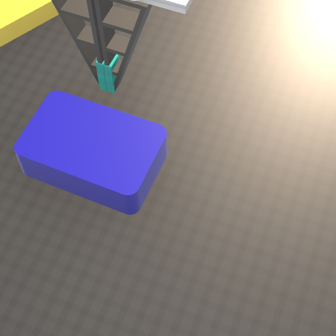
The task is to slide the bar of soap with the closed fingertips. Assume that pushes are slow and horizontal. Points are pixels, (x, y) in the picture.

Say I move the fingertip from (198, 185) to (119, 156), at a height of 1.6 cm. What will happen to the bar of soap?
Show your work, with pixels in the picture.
In the picture, it goes mostly left.
The center of mass is at (92, 150).
The push's line passes through the center of mass.
Pushing left, through the center of mass, slides it with almost no turn.
Answer: It slides along with almost no turn.
